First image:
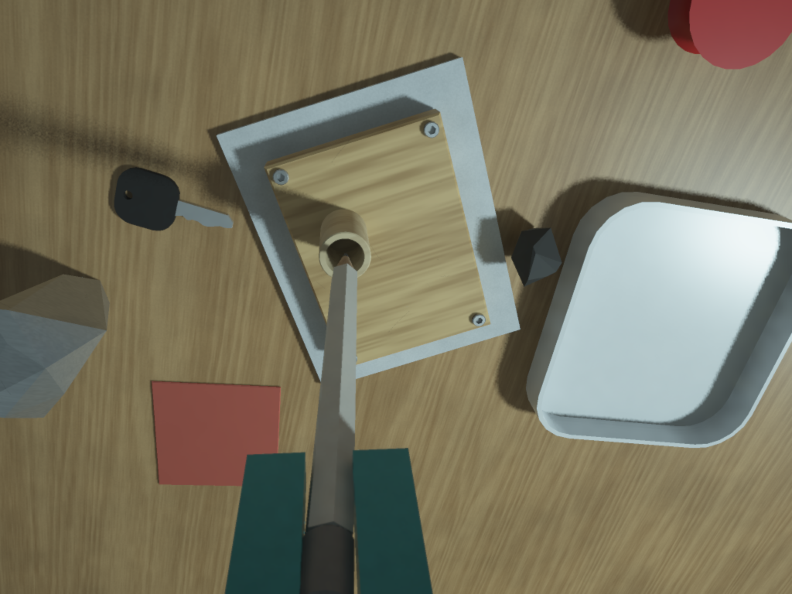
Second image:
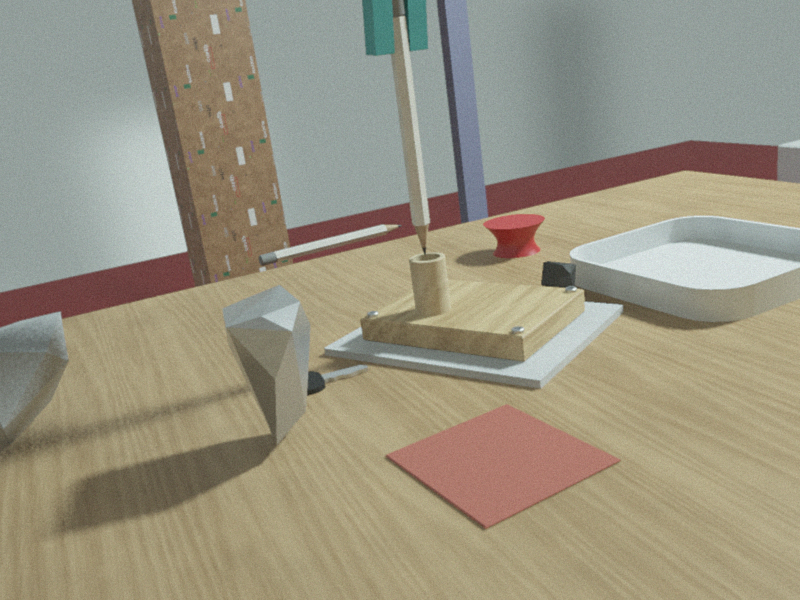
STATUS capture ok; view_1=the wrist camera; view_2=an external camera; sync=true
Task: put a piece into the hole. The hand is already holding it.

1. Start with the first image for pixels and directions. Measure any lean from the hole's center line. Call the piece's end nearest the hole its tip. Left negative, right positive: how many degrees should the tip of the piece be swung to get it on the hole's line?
-3°
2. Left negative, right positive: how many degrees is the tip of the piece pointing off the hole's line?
3°
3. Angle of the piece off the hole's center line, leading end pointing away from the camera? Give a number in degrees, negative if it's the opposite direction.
-4
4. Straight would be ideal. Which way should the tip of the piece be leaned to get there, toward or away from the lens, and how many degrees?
Away from the lens, 4°
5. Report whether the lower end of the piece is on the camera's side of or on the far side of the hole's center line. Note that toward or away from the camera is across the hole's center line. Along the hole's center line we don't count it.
Camera's side
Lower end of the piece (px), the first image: [345, 254]
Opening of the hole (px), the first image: [345, 257]
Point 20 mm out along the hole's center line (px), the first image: [346, 277]
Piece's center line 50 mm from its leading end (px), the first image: [341, 321]
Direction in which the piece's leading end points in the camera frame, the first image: [-0.06, -0.48, 0.87]
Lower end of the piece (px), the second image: [424, 254]
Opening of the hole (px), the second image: [426, 257]
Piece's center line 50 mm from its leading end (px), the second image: [414, 166]
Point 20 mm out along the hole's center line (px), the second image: [422, 222]
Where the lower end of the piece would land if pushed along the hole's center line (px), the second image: [425, 256]
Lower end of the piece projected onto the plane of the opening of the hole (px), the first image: [345, 252]
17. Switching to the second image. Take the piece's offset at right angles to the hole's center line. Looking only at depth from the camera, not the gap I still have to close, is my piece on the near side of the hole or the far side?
It's on the far side.
